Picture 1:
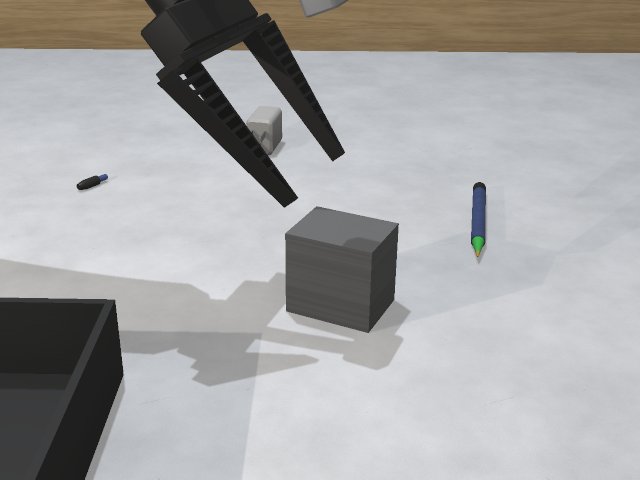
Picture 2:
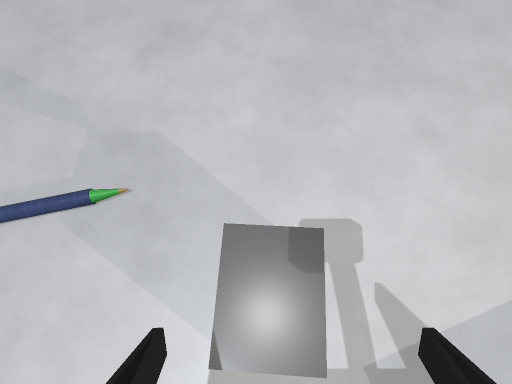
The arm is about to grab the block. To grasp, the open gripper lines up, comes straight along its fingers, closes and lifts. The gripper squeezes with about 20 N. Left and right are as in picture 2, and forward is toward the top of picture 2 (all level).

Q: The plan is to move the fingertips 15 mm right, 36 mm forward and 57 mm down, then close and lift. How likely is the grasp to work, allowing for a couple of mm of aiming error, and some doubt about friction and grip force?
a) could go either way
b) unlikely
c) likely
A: b

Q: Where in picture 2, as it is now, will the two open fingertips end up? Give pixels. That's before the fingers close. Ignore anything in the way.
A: (233, 260) and (385, 258)

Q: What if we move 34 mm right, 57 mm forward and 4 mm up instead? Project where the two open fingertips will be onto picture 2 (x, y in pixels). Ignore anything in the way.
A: (269, 174) and (487, 170)

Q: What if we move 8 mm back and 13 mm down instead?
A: (174, 365) and (407, 365)

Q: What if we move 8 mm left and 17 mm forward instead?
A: (149, 286) and (386, 284)

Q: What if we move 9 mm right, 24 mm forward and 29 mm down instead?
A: (212, 275) and (398, 274)
